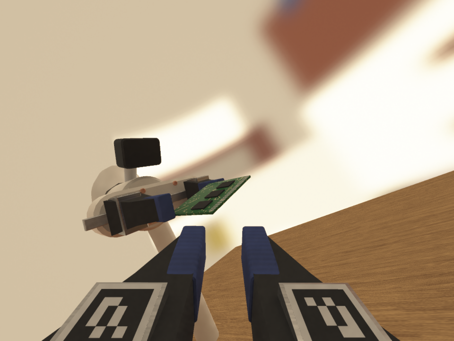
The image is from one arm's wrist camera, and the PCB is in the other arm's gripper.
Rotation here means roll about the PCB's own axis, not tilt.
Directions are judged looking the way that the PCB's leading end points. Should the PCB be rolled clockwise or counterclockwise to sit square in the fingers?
counterclockwise

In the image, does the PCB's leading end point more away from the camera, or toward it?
toward

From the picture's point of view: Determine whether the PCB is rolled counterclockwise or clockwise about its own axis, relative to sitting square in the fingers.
counterclockwise

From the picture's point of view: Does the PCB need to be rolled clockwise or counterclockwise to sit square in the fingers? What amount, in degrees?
clockwise, 16°
